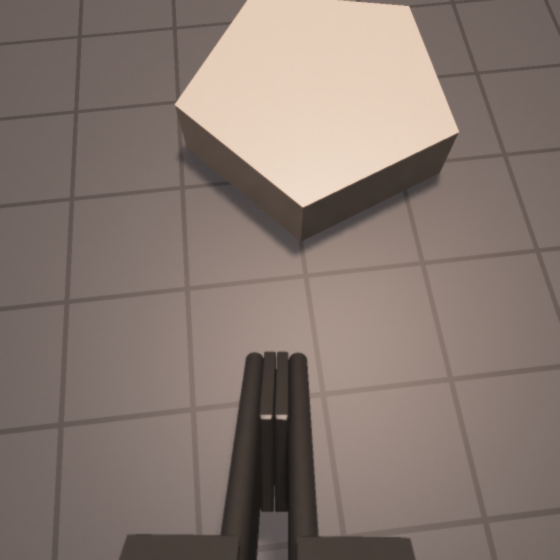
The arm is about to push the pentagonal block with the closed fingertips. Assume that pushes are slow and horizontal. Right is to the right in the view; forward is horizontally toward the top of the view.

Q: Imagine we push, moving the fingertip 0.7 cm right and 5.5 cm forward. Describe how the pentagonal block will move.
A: It slides along with almost no turn.

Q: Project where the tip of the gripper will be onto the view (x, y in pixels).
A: (304, 183)

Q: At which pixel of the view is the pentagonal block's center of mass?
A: (317, 105)
